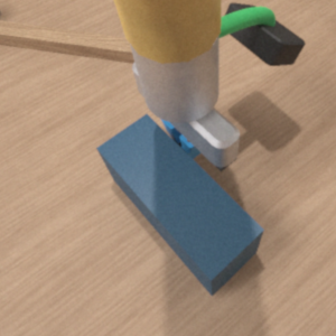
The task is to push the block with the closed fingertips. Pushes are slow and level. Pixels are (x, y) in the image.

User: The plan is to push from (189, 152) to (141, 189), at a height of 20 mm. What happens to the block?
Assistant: It slides, and turns counterclockwise by about 35° (seen from above).
